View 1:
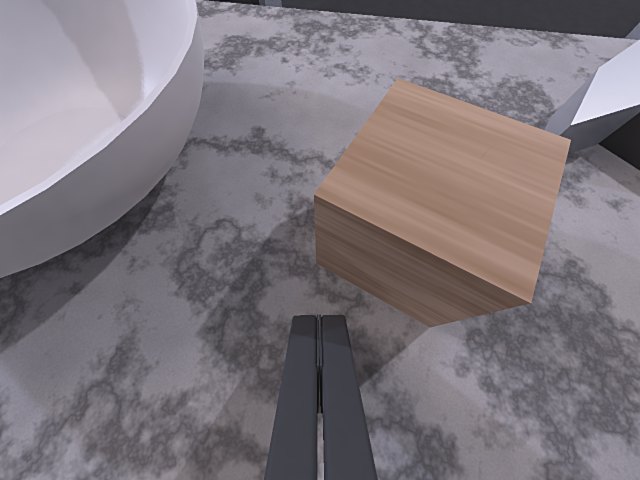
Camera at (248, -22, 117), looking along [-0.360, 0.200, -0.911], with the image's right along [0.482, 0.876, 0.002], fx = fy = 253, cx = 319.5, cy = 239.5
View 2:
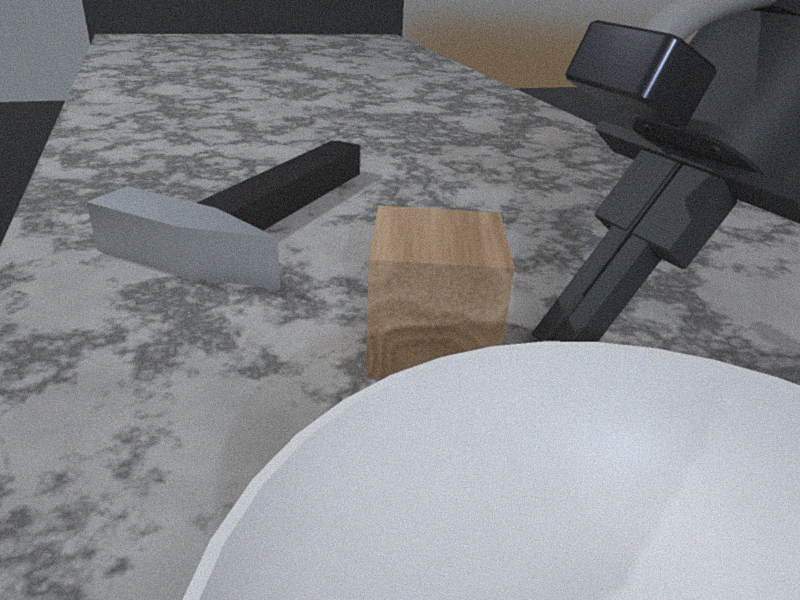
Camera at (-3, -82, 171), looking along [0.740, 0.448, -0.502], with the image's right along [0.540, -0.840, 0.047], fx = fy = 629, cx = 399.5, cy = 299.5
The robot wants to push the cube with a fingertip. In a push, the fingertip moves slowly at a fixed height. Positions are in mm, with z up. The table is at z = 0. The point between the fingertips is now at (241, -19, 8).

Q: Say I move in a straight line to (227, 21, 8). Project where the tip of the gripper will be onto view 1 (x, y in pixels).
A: (379, 260)

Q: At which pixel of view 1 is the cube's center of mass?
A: (415, 215)

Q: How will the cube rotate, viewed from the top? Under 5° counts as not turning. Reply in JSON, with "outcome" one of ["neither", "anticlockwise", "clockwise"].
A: {"outcome": "neither"}

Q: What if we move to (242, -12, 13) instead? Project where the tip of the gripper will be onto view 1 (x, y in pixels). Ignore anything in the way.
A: (336, 325)
